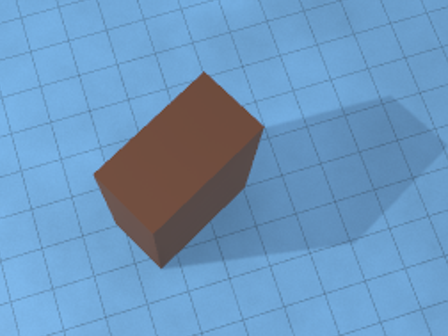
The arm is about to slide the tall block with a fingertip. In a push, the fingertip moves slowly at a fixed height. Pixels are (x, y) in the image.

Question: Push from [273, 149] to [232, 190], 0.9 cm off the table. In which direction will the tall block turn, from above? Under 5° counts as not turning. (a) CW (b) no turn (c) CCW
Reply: a
